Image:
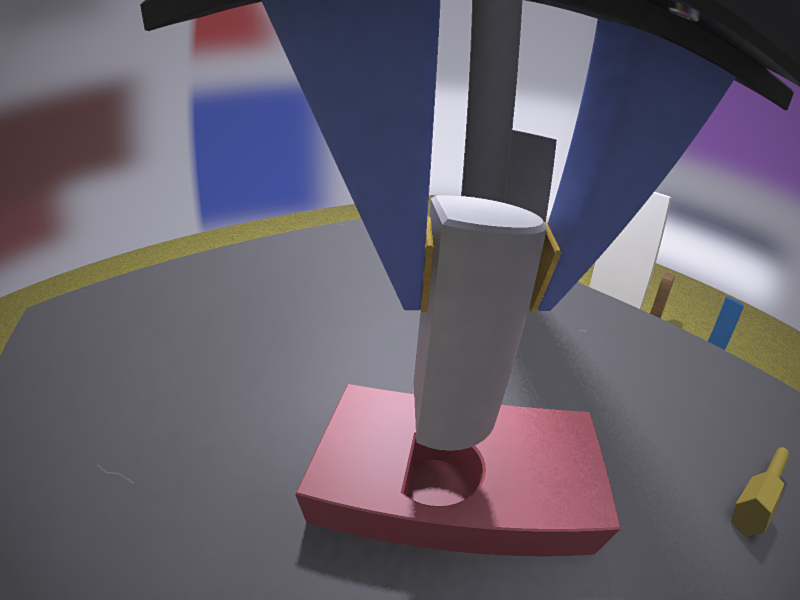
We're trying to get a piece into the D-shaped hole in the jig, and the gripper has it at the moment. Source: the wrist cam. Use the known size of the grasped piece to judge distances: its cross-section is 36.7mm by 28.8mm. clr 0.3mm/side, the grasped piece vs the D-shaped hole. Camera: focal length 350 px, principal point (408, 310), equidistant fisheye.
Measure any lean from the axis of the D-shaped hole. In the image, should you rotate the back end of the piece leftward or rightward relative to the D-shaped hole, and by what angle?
Leftward, 1.6°
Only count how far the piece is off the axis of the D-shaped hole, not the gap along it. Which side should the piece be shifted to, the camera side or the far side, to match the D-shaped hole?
The camera side, 3.4 mm.
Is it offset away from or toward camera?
Away
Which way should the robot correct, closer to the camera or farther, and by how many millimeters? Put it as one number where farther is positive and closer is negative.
-3.4 mm
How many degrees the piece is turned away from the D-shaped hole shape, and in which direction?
10.9° counterclockwise
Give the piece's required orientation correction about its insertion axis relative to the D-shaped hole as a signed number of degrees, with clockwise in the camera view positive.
10.9°
